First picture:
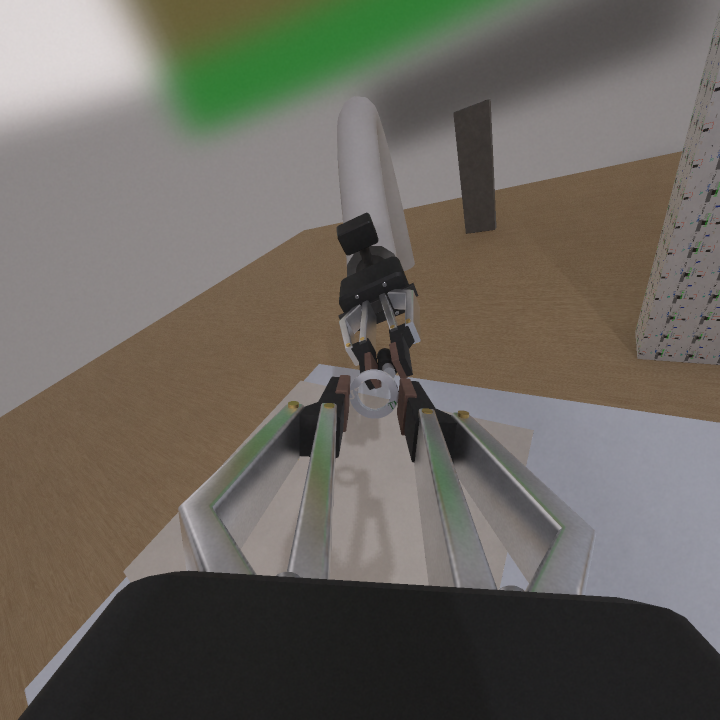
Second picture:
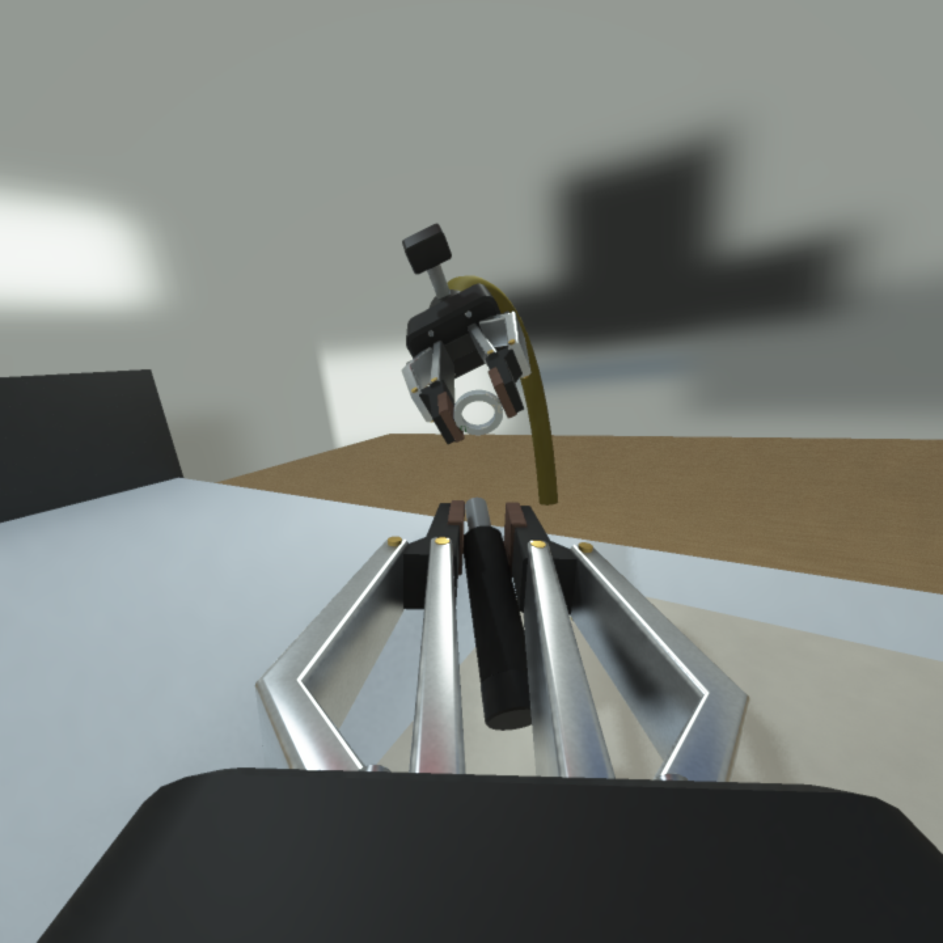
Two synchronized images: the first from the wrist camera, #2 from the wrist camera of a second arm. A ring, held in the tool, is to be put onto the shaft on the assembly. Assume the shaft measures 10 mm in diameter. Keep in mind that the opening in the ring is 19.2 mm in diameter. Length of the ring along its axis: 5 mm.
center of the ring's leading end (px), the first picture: [374, 392]
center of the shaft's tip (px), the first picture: [389, 373]
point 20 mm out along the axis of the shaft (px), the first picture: [390, 379]
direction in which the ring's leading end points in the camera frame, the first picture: [0.14, -0.18, 0.97]
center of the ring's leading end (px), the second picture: [478, 415]
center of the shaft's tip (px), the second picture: [475, 505]
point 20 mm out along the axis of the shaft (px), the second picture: [470, 476]
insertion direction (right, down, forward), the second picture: [0.12, 0.65, -0.75]
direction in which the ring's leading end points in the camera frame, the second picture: [0.03, 0.67, -0.74]
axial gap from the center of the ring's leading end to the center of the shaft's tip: 63.6 mm
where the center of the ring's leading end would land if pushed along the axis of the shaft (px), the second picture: [497, 492]
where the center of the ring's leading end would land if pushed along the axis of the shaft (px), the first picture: [374, 370]
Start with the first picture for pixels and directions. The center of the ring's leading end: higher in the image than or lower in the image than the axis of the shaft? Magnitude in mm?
higher, 2.8 mm
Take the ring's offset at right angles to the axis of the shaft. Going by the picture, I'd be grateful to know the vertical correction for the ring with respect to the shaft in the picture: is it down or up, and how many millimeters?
Down, 2.8 mm
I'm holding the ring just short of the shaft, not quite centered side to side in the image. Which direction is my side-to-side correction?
Rightward.
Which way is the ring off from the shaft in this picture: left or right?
left
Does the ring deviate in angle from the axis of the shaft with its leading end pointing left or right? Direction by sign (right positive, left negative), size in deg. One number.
5
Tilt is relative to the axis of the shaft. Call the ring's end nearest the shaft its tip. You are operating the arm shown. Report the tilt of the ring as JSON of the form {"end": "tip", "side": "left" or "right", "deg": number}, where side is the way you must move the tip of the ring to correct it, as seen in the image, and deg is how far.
{"end": "tip", "side": "left", "deg": 5}
